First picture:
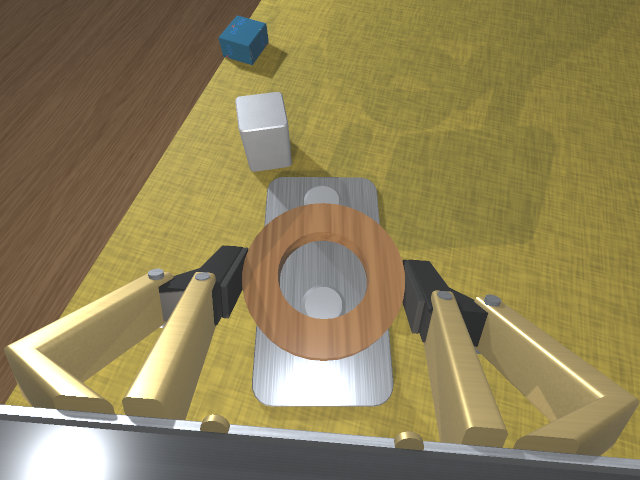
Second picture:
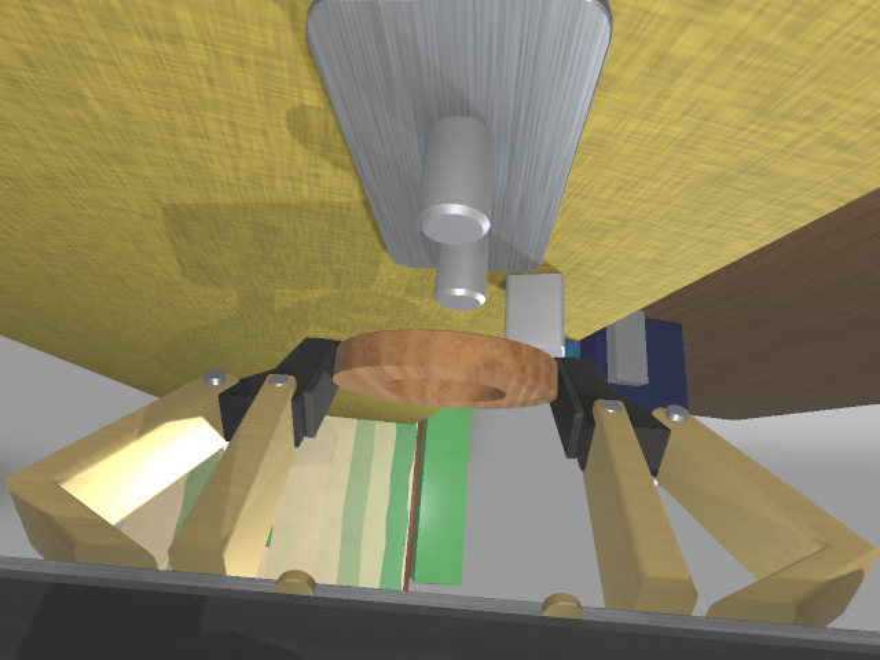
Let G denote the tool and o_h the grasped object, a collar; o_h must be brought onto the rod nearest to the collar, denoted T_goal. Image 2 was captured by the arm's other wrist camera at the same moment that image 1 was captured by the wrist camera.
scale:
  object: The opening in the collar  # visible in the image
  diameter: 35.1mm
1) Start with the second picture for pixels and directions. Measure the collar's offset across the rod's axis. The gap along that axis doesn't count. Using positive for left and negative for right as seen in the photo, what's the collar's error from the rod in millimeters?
-1.1 mm

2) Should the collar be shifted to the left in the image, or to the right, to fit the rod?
It should be shifted to the left.

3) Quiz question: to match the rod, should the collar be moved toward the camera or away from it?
Away from it

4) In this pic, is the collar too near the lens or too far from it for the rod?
Too near
